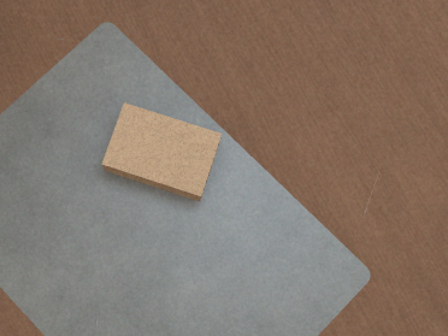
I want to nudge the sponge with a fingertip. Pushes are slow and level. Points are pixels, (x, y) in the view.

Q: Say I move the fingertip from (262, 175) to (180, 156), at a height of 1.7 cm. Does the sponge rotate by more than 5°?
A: No

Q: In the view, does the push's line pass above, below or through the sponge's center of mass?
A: Through it

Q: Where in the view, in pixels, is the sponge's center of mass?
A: (162, 152)

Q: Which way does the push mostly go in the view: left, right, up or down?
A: left
